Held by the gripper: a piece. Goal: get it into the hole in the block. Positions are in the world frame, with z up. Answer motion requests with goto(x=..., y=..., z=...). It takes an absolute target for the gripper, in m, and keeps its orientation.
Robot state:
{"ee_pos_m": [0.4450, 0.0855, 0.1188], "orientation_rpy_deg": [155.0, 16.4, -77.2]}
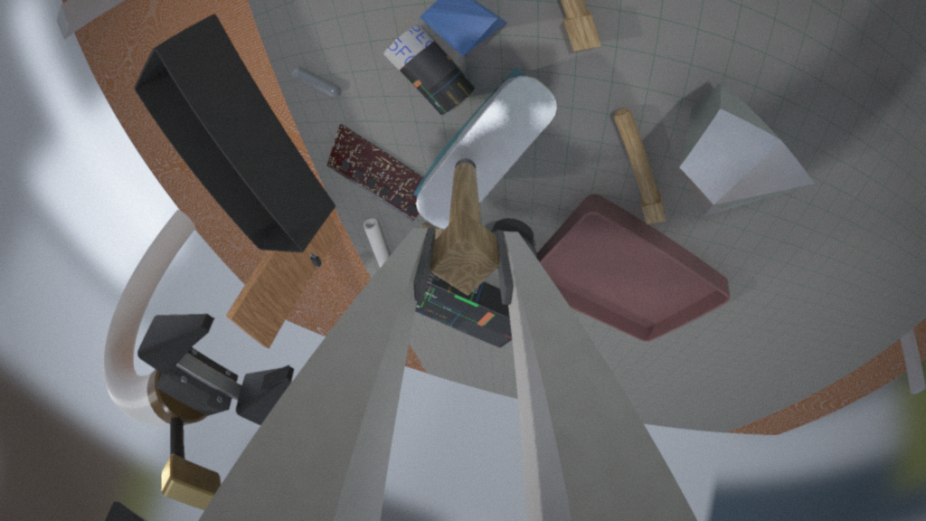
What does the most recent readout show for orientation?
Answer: [155.0, 16.4, -77.2]
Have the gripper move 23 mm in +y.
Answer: goto(x=0.4450, y=0.1085, z=0.1188)
